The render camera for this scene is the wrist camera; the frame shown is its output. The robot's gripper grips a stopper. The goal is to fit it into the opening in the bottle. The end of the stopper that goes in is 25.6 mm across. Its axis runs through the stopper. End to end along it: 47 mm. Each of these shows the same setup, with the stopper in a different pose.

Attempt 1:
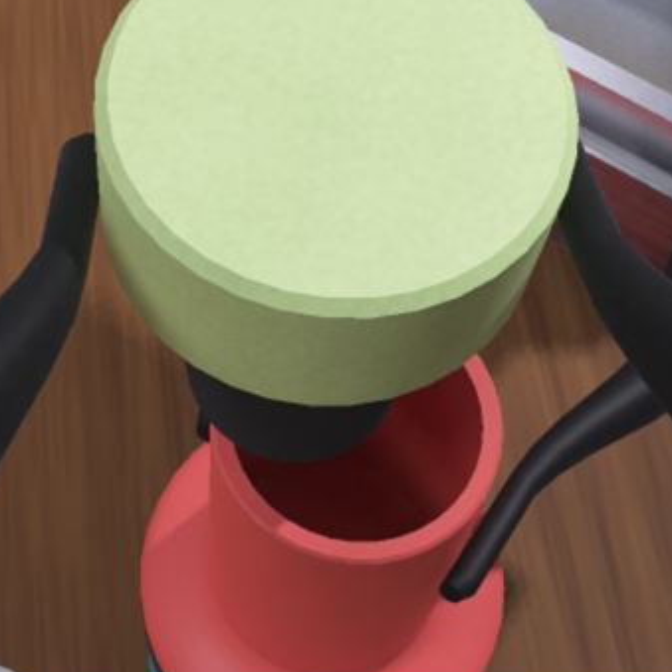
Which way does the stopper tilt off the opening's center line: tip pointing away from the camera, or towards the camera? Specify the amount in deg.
towards, 1°

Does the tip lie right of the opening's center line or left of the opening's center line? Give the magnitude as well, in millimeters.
left, 7.2 mm

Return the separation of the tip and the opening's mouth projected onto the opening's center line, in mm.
7.8 mm

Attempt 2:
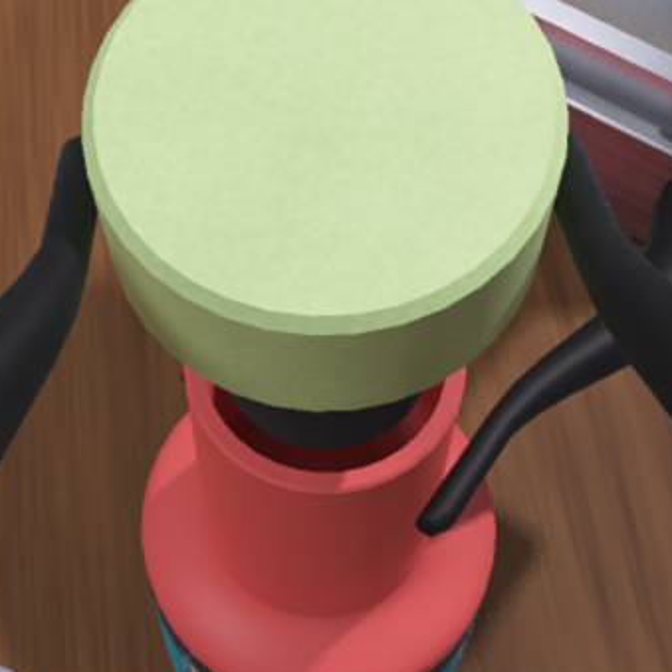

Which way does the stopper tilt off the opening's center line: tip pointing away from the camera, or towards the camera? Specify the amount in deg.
away, 2°

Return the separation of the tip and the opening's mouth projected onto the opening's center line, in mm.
9.7 mm
